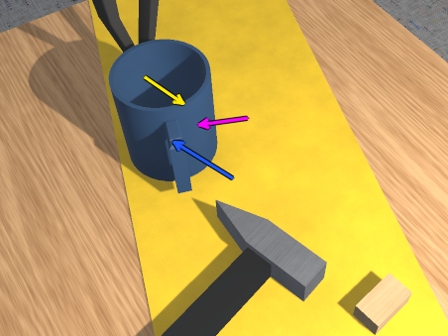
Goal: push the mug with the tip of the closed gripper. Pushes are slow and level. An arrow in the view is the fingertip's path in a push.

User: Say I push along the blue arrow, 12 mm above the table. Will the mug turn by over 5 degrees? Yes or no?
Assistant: No

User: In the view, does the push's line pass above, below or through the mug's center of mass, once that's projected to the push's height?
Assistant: Through it

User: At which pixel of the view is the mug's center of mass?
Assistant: (169, 122)

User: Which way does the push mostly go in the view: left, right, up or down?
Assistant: left

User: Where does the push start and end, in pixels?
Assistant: From (232, 177) to (174, 142)
